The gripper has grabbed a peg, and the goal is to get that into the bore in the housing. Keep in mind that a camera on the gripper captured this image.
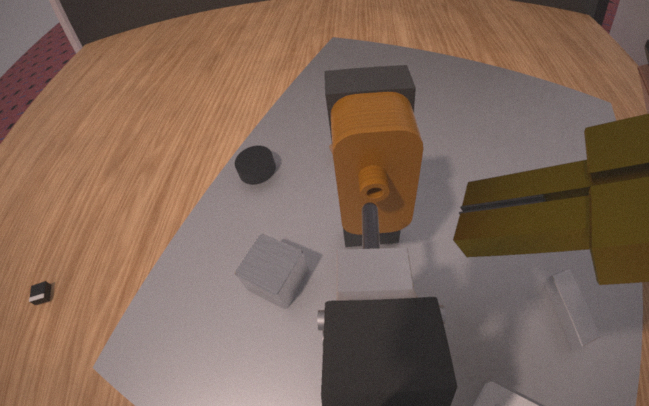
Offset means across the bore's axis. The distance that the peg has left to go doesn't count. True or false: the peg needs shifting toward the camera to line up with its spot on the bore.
False
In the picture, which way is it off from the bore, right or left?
left
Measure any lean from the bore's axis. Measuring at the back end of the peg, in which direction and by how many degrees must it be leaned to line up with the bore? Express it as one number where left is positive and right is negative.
-3°
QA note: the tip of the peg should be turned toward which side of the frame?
Left
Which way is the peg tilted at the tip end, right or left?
Right
